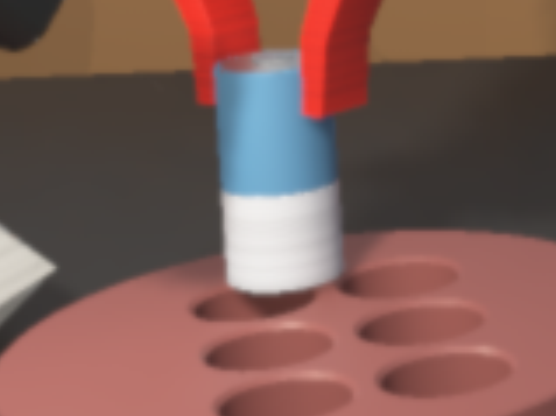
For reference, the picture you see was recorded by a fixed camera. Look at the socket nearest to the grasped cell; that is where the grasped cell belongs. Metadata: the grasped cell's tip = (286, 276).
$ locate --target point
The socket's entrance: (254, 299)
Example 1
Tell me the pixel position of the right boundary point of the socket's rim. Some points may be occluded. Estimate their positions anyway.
(314, 291)
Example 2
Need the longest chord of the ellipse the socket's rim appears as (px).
123
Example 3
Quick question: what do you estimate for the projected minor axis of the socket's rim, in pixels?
38
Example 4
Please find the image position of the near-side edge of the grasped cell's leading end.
(288, 292)
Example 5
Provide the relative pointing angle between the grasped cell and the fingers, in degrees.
1
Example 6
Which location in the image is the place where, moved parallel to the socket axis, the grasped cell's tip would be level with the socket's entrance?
(287, 283)
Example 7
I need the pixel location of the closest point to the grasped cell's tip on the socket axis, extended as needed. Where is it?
(253, 292)
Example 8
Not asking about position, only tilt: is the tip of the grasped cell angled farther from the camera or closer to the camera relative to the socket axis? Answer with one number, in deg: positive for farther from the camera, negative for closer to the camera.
-2
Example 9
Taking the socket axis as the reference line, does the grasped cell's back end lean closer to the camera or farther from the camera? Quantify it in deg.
2° farther
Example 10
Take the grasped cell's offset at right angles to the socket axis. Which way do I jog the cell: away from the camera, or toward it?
toward
